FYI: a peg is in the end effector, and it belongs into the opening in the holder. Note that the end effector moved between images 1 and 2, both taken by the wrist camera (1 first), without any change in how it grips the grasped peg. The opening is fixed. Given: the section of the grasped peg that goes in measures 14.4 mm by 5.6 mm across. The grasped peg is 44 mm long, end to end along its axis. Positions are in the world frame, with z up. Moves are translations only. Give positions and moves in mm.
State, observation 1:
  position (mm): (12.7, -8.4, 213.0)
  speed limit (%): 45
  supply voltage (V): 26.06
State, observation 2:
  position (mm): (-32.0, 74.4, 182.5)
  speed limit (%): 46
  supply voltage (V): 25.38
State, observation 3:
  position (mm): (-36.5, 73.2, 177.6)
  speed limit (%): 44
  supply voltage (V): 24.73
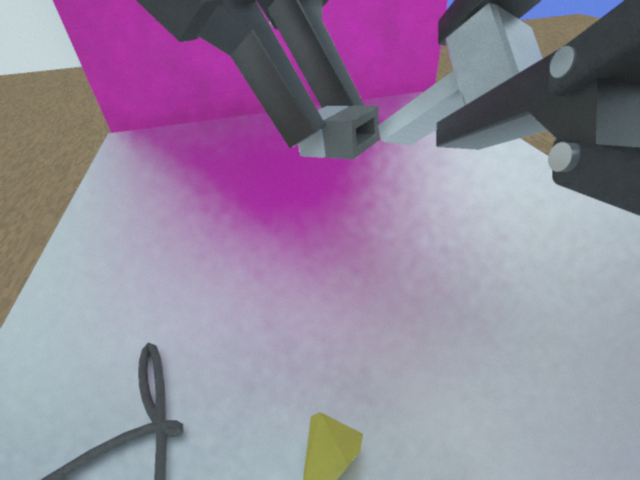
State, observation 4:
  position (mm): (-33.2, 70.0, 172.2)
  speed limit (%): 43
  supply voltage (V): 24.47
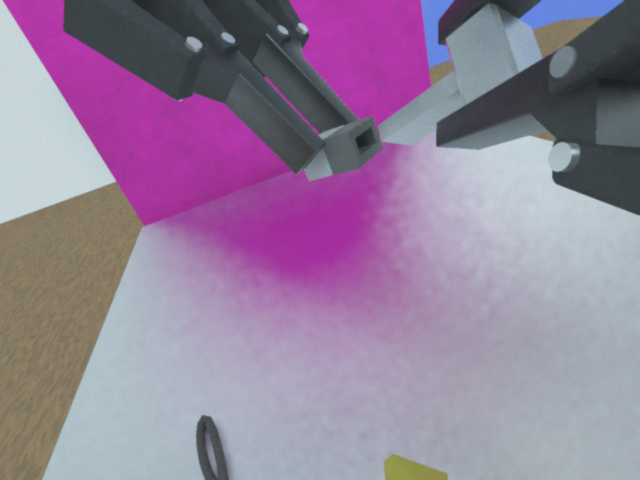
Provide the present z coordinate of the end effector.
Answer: 172.2
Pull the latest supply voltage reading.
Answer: 24.47 V
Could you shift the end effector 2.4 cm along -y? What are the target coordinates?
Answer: (-33.2, 46.0, 172.2)
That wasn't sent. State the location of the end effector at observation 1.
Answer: (12.7, -8.4, 213.0)
